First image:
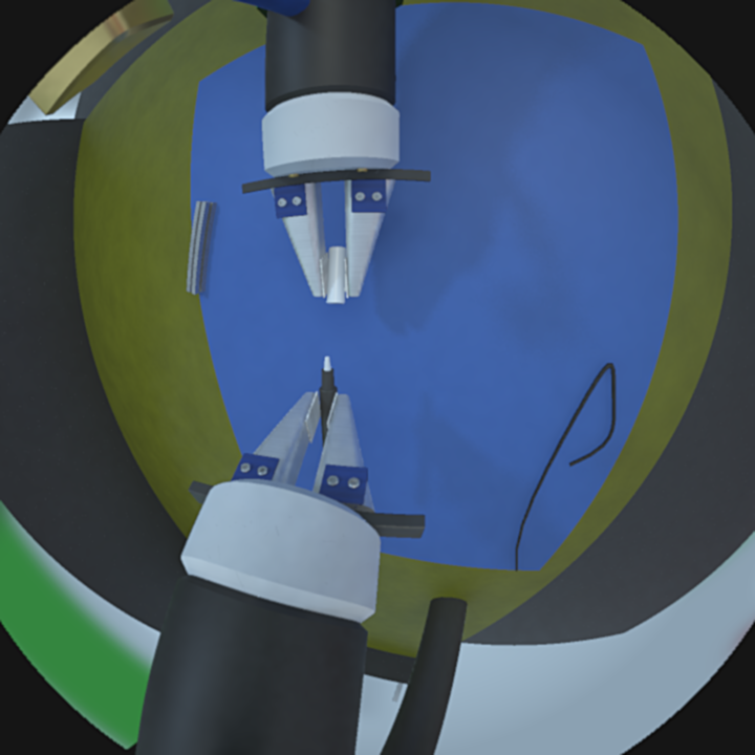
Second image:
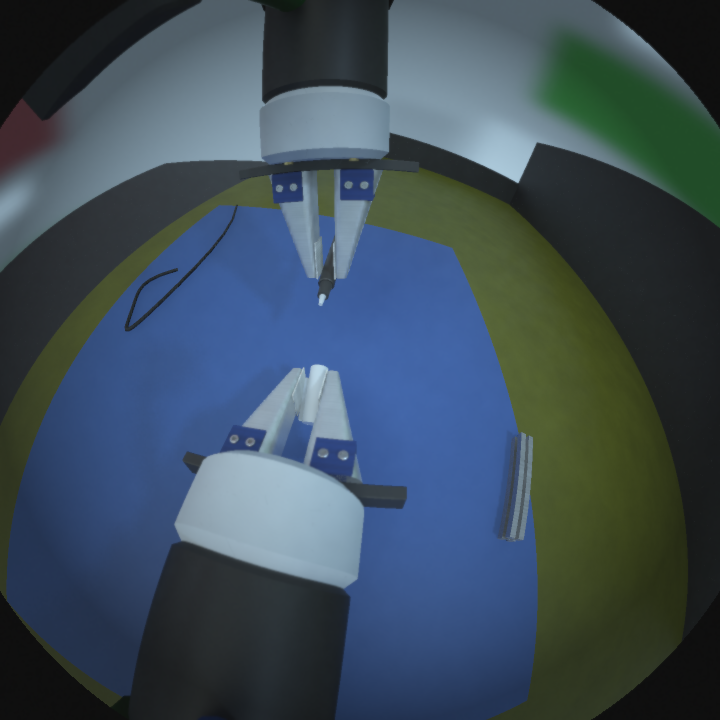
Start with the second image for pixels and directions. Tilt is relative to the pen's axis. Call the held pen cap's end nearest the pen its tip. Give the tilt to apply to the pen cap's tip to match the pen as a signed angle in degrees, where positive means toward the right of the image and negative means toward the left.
+3°

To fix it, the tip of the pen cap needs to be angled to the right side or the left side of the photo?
It needs to be angled to the right side.

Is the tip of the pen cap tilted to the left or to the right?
The tip is tilted to the left.

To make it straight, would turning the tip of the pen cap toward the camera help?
No

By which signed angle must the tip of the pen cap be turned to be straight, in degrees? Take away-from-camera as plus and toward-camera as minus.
+9°

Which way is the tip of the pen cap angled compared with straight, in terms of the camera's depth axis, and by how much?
Toward the camera, 9°

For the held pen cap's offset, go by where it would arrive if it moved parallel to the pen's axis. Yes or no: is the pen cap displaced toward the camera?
No

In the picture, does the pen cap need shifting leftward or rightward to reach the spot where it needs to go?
It needs shifting leftward.

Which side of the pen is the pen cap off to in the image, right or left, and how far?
Right, 8.4 mm
